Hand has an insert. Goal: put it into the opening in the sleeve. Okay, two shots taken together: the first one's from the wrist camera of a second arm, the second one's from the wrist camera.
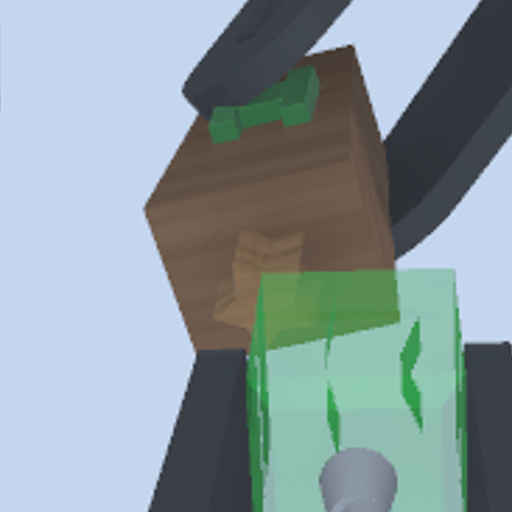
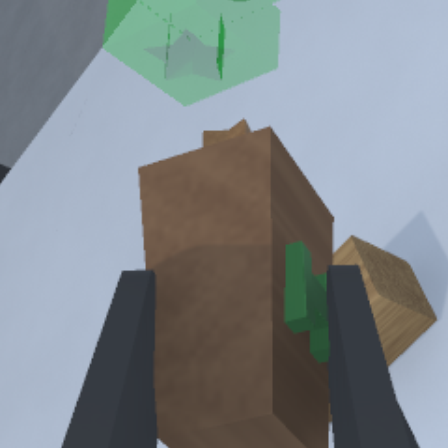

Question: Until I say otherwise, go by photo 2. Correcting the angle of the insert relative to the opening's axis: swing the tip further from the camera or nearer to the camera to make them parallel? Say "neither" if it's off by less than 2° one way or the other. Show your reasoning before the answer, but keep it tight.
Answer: Tip at [237, 141]
30 mm back along its center line: [242, 347]
If it were straight, that would be at [223, 361]
The difference has a component of 13.2 px nearer to the camera
At about 3.4 px/mm, that's 13.2 / 3.4 = 3.9 mm
Its rear end leans asin(3.9 / 30) = 7° that way, so its tip points further from the camera
Final answer: Nearer

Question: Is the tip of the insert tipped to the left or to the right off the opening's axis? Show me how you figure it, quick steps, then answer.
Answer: Tip at [237, 141]
30 mm back along its center line: [242, 347]
If it were straight, that would be at [223, 361]
The difference has a component of 16.9 px to the right
At about 8.75 px/mm, that's 16.9 / 8.75 = 1.9 mm
Its rear end leans asin(1.9 / 30) = 4° that way, so its tip points to the left
Final answer: Left

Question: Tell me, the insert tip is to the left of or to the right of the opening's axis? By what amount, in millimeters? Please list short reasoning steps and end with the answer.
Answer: Tip at [237, 141], opening at [190, 58]
Gap along the axis ≈ 8.4 mm
Pushed straight in, it lands at [240, 87]
Its miss has a component of 52.0 px to the right
Scale that way ≈ 7.82 px/mm
Offset = 52.0 / 7.82 = 6.6 mm
Final answer: 6.6 mm right

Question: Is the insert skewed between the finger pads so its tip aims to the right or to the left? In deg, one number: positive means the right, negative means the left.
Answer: -1

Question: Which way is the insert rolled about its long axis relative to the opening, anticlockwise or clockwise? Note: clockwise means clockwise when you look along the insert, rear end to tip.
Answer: Clockwise

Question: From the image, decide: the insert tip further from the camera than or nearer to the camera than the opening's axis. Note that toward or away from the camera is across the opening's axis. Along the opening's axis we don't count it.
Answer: Further

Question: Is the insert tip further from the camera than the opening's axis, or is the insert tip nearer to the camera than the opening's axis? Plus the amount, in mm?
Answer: 5.6 mm further

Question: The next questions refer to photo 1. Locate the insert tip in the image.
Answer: [264, 308]

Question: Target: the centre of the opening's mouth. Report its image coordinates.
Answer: [360, 355]

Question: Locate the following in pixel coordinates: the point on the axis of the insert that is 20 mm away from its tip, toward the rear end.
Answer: [284, 209]

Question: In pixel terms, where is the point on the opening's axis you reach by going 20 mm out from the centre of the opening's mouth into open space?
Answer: [361, 273]

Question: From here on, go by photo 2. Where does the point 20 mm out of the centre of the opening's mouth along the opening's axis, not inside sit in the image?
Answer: [178, 195]

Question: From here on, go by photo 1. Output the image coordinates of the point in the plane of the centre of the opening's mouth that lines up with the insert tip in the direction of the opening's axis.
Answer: [258, 344]
